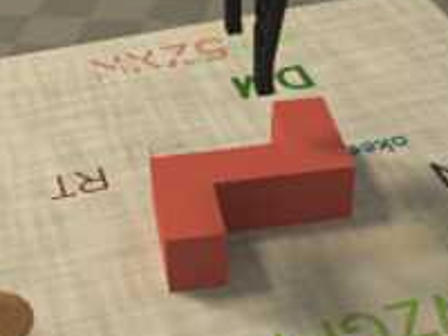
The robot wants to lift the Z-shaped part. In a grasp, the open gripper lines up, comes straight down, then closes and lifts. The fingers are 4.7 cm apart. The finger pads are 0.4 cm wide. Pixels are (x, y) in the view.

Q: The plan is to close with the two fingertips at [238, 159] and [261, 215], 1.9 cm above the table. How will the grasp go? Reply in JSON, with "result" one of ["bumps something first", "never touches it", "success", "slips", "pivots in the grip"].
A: {"result": "success"}
